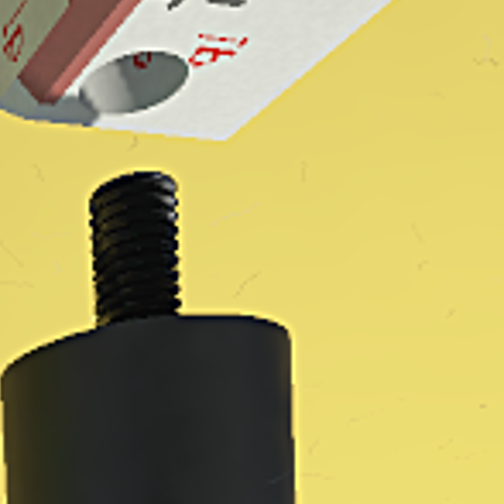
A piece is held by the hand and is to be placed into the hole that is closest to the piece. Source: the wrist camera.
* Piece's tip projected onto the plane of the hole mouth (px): [128, 100]
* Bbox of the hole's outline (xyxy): [78, 51, 188, 114]
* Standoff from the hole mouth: 8 mm

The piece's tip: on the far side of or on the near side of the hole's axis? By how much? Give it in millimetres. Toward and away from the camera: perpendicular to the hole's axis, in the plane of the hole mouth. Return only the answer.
2 mm to the far side
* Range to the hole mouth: 11.1 cm
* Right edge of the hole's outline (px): [188, 72]
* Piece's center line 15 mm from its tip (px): [139, 358]
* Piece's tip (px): [132, 190]
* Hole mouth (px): [132, 84]
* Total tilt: 0°
